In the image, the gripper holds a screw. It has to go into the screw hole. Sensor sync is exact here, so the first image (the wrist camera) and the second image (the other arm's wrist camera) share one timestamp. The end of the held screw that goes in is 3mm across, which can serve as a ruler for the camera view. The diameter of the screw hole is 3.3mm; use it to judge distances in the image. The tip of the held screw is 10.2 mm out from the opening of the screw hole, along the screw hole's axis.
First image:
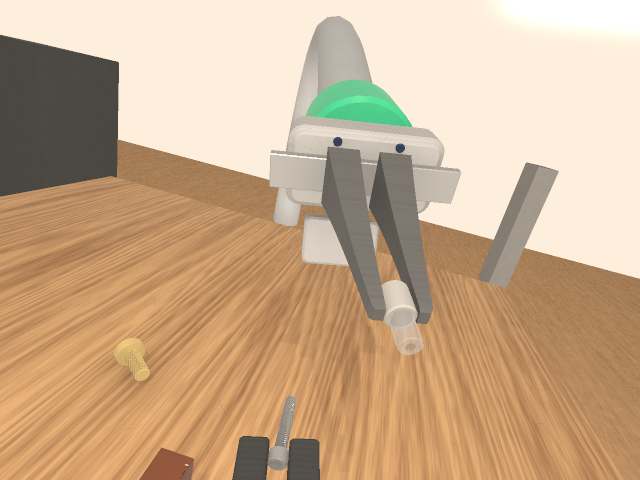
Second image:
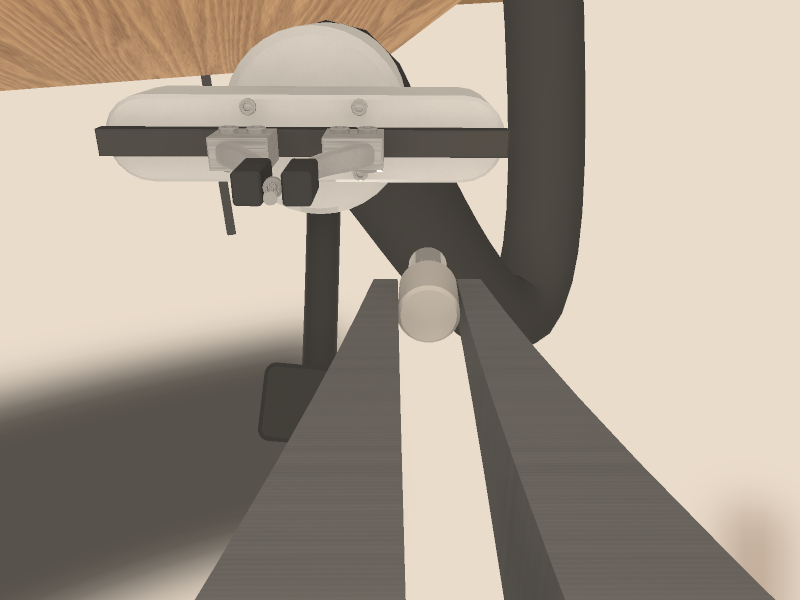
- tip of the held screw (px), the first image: [291, 399]
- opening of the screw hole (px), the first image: [410, 347]
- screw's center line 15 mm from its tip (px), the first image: [279, 454]
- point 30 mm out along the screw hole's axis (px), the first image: [446, 459]
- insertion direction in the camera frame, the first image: [-0.05, -0.54, 0.84]
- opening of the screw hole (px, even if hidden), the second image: [427, 264]
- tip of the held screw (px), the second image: [270, 198]
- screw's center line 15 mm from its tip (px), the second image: [273, 187]
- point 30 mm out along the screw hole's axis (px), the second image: [426, 220]
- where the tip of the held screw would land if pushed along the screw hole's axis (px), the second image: [258, 212]
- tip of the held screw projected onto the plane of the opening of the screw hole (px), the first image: [292, 367]

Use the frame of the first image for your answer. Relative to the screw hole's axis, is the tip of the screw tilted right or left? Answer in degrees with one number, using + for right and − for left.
+8

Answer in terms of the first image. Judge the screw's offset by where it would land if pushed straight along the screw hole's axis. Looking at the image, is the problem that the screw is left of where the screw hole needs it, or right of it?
It's left of it.

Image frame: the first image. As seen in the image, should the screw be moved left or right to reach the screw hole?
Right

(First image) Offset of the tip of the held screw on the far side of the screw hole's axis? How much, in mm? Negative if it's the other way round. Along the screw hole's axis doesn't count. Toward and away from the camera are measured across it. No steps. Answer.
+2

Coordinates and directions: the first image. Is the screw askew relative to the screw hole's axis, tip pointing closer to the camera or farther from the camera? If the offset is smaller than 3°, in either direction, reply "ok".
farther

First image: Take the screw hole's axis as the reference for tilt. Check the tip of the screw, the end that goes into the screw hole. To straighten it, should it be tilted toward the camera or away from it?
Toward the camera
